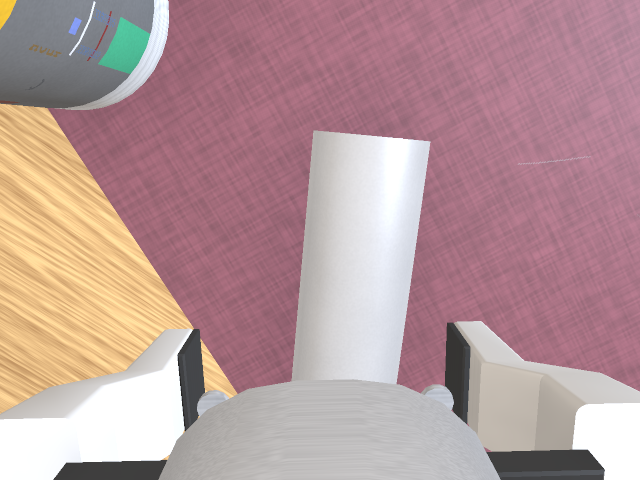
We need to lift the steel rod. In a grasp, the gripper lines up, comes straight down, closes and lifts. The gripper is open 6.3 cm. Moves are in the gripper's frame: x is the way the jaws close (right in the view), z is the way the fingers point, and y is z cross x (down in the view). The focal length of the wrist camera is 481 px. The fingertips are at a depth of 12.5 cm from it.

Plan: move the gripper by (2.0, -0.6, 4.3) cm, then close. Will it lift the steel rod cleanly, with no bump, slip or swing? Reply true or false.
true
